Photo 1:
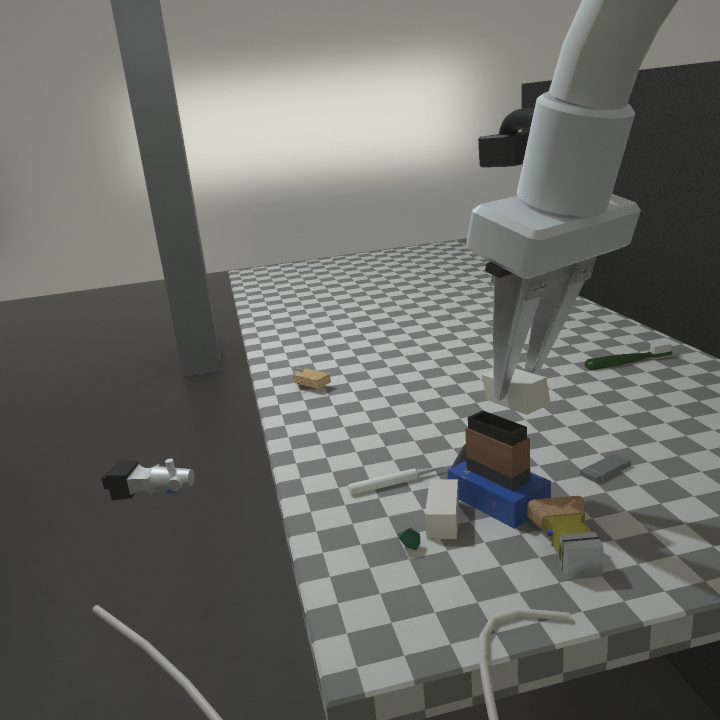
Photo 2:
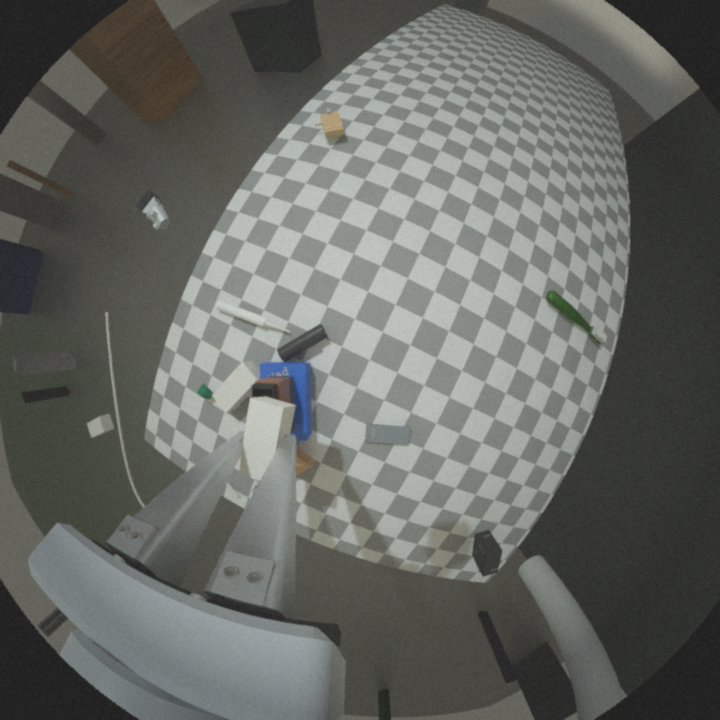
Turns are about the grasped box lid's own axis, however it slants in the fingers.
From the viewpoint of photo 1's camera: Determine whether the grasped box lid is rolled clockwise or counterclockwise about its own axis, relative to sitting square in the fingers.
clockwise
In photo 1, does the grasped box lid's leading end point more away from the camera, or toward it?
away
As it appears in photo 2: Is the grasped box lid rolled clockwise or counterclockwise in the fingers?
clockwise
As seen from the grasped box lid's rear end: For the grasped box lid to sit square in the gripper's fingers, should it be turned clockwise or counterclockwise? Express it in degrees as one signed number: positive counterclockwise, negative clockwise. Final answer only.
12
